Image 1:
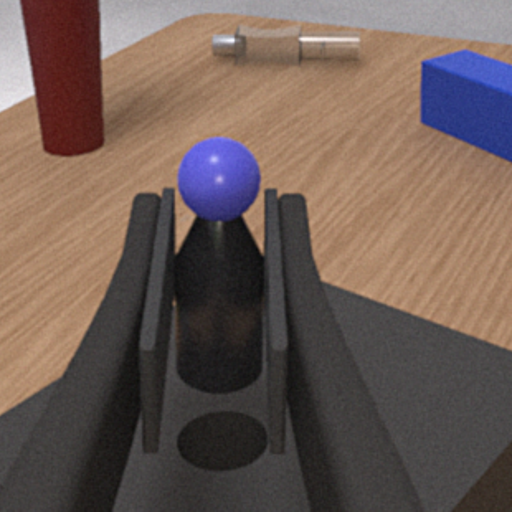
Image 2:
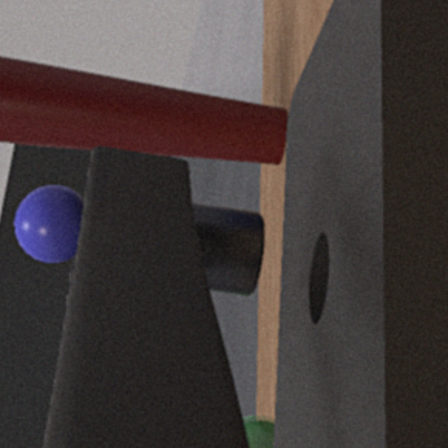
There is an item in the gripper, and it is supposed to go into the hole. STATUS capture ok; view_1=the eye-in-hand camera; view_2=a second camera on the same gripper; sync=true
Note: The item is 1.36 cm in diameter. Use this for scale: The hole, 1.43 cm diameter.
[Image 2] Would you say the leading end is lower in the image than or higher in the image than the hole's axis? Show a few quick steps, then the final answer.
Leading end at [255, 254], hole at [318, 277]
Gap along the axis ≈ 9.6 mm
Pushed straight in, it lands at [314, 262]
Its miss has a component of 15.1 px up in the image
Scale that way ≈ 6.4 px/mm
Offset = 15.1 / 6.4 = 2.4 mm
Answer: Higher

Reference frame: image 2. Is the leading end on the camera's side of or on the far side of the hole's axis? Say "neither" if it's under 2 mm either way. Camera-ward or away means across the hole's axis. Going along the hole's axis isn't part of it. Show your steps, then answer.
Image 2: leading end at [255, 254], hole at [318, 277]
Image 1: leading end at [219, 368], hole at [222, 440]
Let g be the gap along the axis, d the offset away from image 2's camera, and s the offset downward in image 2
s ≈ -2.4 mm
In image 2 it looks 10.3 mm out along the axis: 0.98 g + 0.21 d = 10.3
In image 1 it looks 0.1 mm across the axis (right is positive): -0.47 d - 0.88 s = 0.1
Solving: g = 9.6 mm, d = 4.3 mm
Answer: Far side

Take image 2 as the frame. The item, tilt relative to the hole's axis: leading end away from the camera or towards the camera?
Away

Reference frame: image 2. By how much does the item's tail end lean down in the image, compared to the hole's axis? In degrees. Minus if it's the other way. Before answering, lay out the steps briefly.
Leading end at [255, 254]
30 mm back along its center line: [71, 226]
If it were straight, that would be at [70, 230]
The difference has a component of 3.9 px up in the image
At about 6.36 px/mm, that's 3.9 / 6.36 = 0.6 mm
Its tail end leans asin(0.6 / 30) = 1° that way, so its leading end points down in the image
Answer: -1
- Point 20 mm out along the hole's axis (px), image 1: [216, 327]
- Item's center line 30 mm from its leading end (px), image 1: [219, 196]
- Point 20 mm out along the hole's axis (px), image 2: [192, 261]
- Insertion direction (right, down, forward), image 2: [0.99, 0.13, 0.02]
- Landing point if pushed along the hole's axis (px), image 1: [222, 419]
